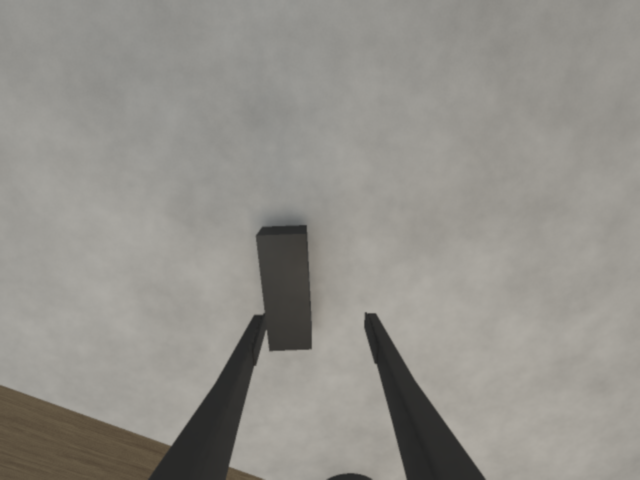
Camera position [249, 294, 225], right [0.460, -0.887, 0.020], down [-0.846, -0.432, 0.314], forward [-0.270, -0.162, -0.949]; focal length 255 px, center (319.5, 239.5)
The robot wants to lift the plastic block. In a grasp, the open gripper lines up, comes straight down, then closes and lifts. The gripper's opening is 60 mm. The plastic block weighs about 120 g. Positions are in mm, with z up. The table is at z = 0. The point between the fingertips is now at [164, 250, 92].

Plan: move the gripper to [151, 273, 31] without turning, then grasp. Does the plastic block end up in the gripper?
No.

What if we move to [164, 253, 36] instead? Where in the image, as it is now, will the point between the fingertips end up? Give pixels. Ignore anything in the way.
[312, 276]

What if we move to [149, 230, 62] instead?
[329, 321]

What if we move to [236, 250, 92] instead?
[376, 217]

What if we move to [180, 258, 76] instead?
[315, 281]
